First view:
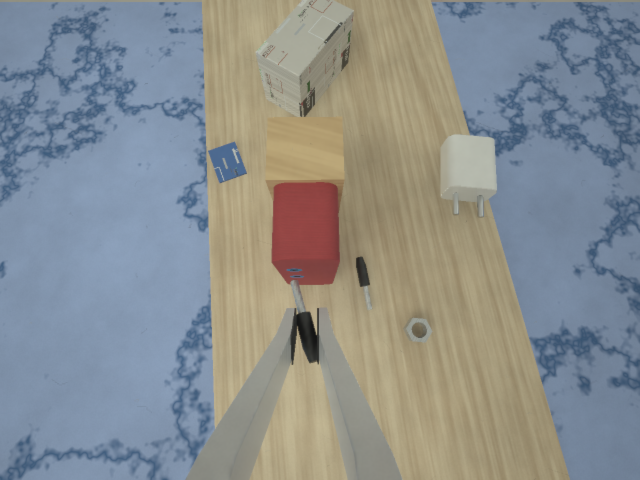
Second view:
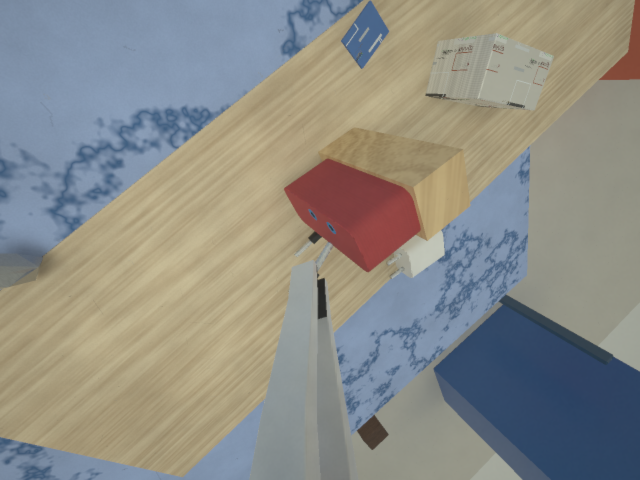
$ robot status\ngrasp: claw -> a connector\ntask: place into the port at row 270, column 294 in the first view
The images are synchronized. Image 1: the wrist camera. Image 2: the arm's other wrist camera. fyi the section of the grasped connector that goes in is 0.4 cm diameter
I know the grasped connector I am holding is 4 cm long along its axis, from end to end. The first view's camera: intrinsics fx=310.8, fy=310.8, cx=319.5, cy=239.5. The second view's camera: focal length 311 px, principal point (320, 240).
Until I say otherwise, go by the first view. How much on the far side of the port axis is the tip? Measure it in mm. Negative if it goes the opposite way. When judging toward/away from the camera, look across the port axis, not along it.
-10
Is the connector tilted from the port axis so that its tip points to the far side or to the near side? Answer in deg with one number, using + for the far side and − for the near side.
15
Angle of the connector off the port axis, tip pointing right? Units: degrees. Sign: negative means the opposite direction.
-14
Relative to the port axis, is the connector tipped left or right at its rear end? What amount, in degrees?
Right, 14°
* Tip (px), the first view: (294, 280)
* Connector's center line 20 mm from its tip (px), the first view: (303, 318)
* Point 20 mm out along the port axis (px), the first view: (293, 307)
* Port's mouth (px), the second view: (331, 227)
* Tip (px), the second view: (331, 243)
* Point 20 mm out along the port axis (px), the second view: (303, 248)
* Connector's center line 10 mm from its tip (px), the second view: (321, 258)
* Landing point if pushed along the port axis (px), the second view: (341, 235)
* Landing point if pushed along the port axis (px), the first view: (294, 266)
